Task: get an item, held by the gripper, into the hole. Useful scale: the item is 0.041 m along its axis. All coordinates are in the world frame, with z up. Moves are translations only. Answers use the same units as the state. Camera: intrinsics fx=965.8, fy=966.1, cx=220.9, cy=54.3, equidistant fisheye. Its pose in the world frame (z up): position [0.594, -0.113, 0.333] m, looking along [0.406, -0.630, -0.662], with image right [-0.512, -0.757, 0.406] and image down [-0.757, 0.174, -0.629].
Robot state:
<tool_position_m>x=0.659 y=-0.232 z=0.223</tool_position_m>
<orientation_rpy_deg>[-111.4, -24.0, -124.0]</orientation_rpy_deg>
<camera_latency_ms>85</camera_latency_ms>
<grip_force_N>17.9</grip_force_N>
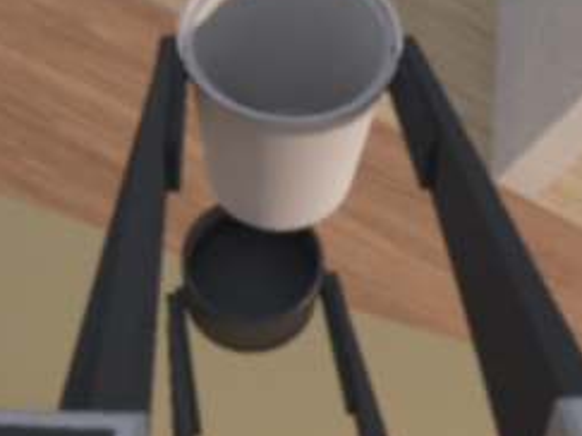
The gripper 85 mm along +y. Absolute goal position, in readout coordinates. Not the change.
x=0.659 y=-0.147 z=0.223
